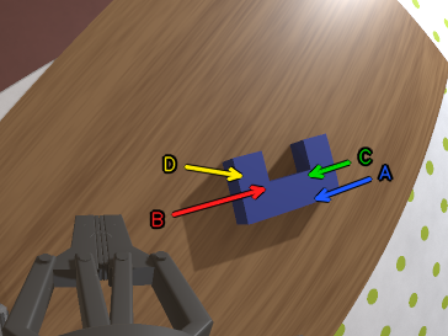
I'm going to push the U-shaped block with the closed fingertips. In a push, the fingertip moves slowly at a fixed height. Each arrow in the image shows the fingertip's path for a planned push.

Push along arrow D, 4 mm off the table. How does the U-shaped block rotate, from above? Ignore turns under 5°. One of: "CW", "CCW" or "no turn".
no turn
